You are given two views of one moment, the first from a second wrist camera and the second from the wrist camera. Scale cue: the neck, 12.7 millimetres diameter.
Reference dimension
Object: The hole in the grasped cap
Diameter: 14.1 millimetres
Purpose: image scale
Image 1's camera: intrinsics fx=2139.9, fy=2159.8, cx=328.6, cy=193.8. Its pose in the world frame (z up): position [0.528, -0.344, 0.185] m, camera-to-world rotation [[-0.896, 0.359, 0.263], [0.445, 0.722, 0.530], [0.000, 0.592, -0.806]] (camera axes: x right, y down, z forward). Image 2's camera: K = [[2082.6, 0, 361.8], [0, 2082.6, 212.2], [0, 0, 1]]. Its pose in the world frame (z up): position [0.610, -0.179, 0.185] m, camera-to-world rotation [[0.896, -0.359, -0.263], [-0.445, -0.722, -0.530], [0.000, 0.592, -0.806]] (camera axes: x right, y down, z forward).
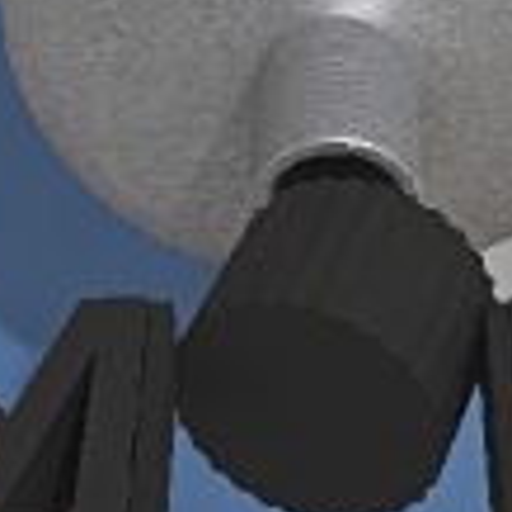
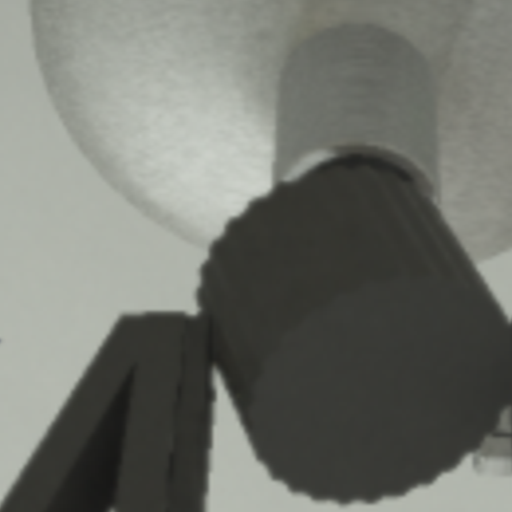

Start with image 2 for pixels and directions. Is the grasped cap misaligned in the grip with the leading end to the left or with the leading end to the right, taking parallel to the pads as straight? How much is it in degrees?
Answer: 19° left
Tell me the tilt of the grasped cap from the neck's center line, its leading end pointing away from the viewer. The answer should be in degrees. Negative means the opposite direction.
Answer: 2
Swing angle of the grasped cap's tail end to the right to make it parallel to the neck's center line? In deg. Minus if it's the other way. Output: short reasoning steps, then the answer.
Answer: Leading end at (324, 279)
10 mm back along its center line: (370, 364)
If it were straight, that would be at (322, 372)
The difference has a component of 47.9 px to the right
At about 14.97 px/mm, that's 47.9 / 14.97 = 3.2 mm
Its tail end leans asin(3.2 / 10) = 19° that way, so its leading end points to the left
Answer: -19
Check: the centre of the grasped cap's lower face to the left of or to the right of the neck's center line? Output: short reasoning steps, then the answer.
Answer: Leading end at (324, 279), neck at (355, 212)
Gap along the axis ≈ 8.5 mm
Pushed straight on, it lands at (325, 208)
Its miss has a component of 30.0 px to the left
Scale that way ≈ 13.52 px/mm
Offset = 30.0 / 13.52 = 2.2 mm
Answer: Left
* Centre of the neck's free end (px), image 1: (335, 212)
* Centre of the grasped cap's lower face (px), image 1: (367, 289)
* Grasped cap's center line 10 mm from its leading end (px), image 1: (321, 384)
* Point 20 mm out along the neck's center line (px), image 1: (336, 398)
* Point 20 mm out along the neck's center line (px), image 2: (355, 390)
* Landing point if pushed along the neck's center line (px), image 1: (366, 215)
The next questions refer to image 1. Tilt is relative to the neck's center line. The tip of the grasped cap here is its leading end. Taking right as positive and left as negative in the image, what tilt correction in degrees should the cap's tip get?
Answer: -19°
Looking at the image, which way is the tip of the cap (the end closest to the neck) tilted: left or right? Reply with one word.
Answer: right
